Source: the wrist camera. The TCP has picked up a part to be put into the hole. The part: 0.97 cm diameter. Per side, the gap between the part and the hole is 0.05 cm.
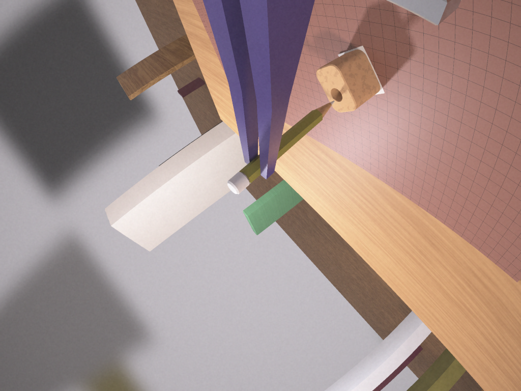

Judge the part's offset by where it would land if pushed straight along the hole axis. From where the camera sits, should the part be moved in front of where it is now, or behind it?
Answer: in front

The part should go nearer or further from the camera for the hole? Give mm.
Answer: Nearer, 4.6 mm.

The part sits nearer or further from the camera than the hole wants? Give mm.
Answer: Further, 4.6 mm.

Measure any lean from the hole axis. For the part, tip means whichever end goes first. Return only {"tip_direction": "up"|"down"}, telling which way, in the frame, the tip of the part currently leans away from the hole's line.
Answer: {"tip_direction": "up"}

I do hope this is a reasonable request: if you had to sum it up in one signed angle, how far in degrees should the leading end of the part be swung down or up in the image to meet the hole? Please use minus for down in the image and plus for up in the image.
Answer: -3°

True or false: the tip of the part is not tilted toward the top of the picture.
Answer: False

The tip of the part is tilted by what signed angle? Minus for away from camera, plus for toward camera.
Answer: -6°

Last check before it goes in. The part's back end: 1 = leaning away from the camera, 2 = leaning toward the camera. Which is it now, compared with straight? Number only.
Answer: 2

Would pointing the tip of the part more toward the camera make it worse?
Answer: No

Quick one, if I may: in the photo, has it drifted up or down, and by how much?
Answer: Down, 2.7 mm
